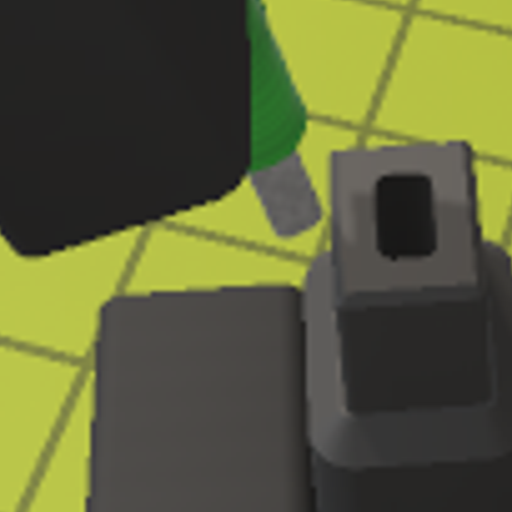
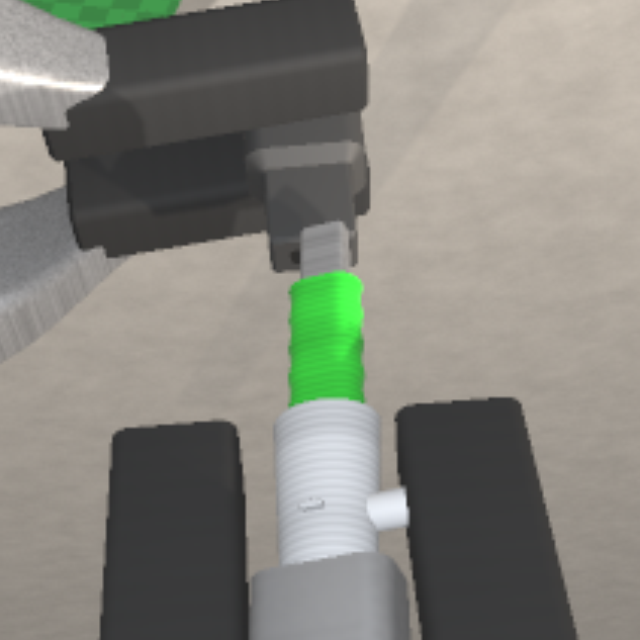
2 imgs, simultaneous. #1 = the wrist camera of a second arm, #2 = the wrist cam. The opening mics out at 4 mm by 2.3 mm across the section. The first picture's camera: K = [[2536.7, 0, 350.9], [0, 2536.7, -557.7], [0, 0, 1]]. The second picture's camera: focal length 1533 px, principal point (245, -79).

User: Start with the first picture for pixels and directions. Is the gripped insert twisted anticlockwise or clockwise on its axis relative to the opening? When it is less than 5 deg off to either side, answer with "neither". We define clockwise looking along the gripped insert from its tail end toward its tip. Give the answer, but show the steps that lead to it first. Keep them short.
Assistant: Across its tip, its midline runs from (263, 208) to (311, 184)
Matched to the opening, that would run from (262, 201) to (313, 191)
So it's rolled about 18° anticlockwise
Answer: Anticlockwise
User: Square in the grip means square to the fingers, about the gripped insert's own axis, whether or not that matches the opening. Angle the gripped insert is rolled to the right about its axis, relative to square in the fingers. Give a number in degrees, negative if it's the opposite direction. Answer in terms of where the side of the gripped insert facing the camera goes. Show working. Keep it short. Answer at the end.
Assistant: Across its tip, its midline runs from (263, 208) to (311, 184)
Square in the fingers, that would run from (262, 201) to (313, 191)
So it's rolled about 18° to the right
Answer: 18
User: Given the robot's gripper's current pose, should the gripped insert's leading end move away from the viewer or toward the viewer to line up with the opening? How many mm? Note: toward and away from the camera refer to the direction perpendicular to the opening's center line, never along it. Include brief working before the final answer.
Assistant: The first picture: tip at (287, 196), opening at (404, 215)
The second picture: tip at (324, 231), opening at (314, 255)
Let g be the gap along the axis, d the offset away from the first picture's camera, and s the offset to the right in the first picture
s ≈ -4.4 mm
In the first picture it looks 1.0 mm out along the axis: 0.62 g + 0.78 d + 0.03 s = 1.0
In the second picture it looks -1.8 mm out along the axis: 0.88 g - 0.01 d + 0.48 s = -1.8
Solving: g = 0.4 mm, d = 1.2 mm
Answer: Toward, 1.2 mm
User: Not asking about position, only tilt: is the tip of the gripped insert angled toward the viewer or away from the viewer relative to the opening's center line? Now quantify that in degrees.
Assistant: Away, 4 deg
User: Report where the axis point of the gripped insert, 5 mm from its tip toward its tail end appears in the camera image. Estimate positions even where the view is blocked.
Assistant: (253, 120)
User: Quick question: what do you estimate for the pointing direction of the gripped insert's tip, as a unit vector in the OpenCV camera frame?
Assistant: [0.24, 0.75, 0.62]
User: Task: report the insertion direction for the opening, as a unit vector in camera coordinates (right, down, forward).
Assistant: [0.06, 0.82, 0.57]
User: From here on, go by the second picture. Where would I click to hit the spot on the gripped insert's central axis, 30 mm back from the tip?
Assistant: (328, 585)
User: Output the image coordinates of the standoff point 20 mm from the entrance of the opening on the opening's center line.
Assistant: (336, 493)
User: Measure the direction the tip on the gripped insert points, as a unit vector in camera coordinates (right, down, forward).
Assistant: [0.03, -0.62, 0.78]
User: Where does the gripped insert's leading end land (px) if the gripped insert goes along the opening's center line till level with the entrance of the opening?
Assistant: (324, 227)
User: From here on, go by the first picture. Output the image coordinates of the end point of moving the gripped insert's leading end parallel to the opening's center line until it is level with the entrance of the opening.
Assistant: (288, 202)
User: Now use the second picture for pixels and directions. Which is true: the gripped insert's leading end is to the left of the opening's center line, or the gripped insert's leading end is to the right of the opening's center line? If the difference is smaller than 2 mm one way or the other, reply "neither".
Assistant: neither
